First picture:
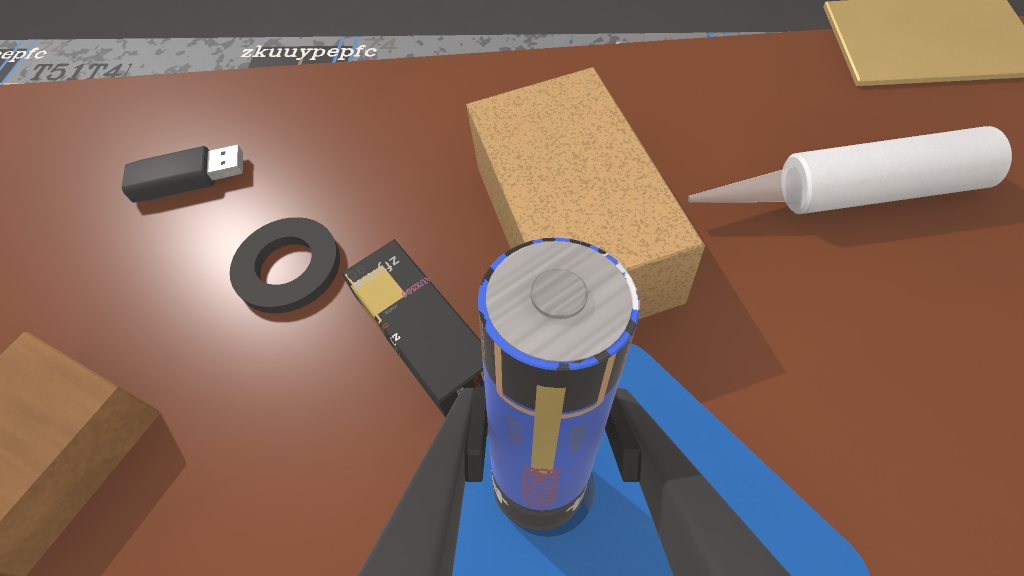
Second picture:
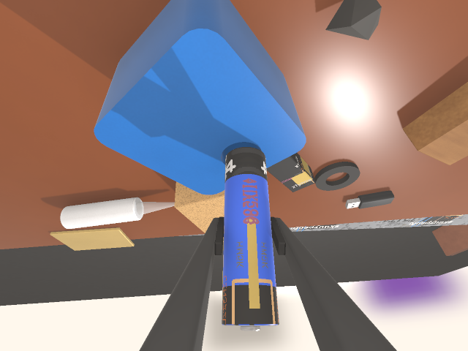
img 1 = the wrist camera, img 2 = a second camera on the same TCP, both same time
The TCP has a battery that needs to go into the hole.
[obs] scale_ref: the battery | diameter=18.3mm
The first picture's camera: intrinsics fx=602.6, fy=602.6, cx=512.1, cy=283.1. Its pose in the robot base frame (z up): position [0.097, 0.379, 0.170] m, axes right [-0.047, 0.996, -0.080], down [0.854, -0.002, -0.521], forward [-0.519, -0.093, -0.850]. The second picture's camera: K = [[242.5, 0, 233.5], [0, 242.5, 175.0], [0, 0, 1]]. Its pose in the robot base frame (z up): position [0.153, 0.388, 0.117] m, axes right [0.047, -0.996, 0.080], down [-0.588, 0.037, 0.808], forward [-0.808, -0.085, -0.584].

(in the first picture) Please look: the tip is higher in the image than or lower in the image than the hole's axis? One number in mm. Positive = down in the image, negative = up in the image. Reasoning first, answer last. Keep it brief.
Tip at [538, 483], hole at [546, 486]
Gap along the axis ≈ 1.1 mm
Pushed straight in, it lands at [538, 484]
Its miss has a component of 1.7 px up in the image
Scale that way ≈ 5.11 px/mm
Offset = 1.7 / 5.11 = 0.3 mm
So: -0.3
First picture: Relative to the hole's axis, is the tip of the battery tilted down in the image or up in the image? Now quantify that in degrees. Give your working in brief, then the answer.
Tip at [538, 483]
50 mm back along its center line: [551, 361]
If it were straight, that would be at [521, 390]
The difference has a component of 29.3 px up in the image
At about 7.11 px/mm, that's 29.3 / 7.11 = 4.1 mm
Its rear end leans asin(4.1 / 50) = 5° that way, so its tip points down in the image
So: Down, 5 degrees
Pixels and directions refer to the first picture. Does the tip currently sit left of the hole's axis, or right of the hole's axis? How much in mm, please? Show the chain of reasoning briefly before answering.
Tip at [538, 483], hole at [546, 486]
Gap along the axis ≈ 1.1 mm
Pushed straight in, it lands at [538, 484]
Its miss has a component of 8.0 px left
Scale that way ≈ 4.97 px/mm
Offset = 8.0 / 4.97 = 1.6 mm
So: Left, 1.6 mm
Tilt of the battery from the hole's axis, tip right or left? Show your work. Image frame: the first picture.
Tip at [538, 483]
50 mm back along its center line: [551, 361]
If it were straight, that would be at [521, 390]
The difference has a component of 30.4 px right
At about 7.62 px/mm, that's 30.4 / 7.62 = 4.0 mm
Its rear end leans asin(4.0 / 50) = 5° that way, so its tip points left
So: Left
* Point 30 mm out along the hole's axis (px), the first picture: [540, 441]
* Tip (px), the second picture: [245, 158]
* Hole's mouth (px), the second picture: [241, 156]
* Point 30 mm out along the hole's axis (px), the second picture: [249, 215]
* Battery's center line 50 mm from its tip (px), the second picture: [248, 275]
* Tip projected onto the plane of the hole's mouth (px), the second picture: [245, 156]
